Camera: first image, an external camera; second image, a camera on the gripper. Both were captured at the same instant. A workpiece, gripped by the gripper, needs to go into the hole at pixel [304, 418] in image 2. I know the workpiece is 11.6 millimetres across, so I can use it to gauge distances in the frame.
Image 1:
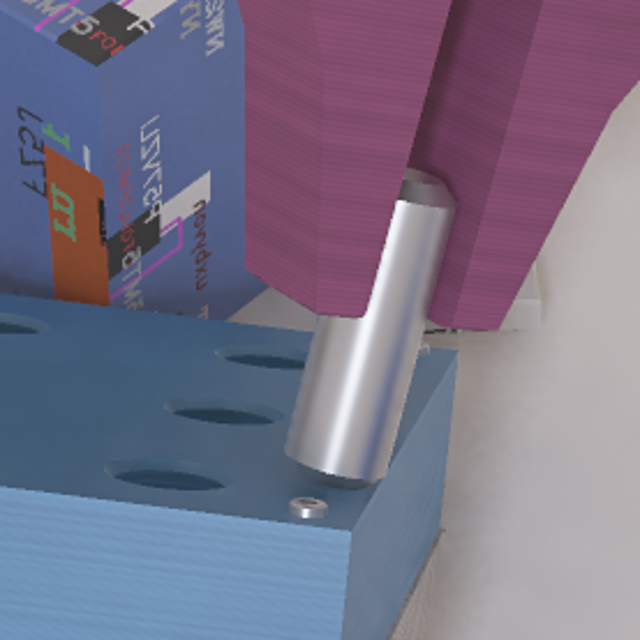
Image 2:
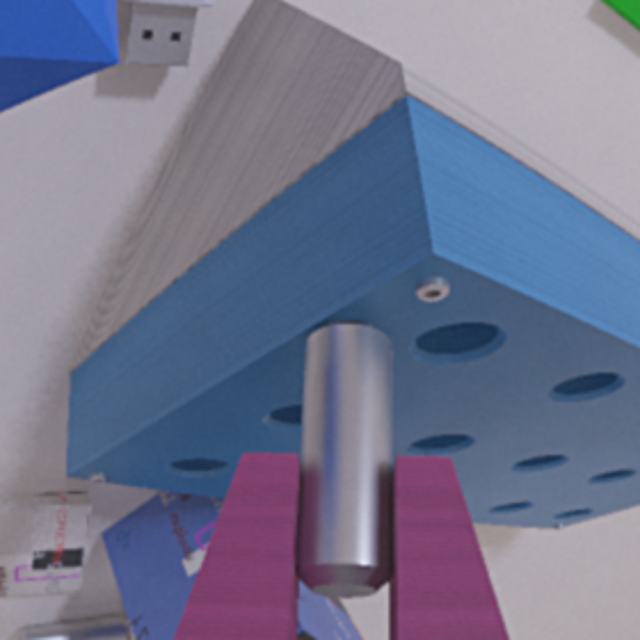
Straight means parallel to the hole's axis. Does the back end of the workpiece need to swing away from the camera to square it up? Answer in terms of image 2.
Yes
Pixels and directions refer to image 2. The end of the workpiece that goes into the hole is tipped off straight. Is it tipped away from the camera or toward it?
away
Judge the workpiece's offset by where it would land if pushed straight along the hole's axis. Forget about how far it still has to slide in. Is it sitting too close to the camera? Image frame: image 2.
Yes
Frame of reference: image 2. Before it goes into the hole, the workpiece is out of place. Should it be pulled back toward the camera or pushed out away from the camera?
Pushed out
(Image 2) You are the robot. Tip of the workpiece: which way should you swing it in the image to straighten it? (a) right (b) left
b
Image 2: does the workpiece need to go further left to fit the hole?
yes
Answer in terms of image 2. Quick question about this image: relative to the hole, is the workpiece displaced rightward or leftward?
It's displaced rightward.
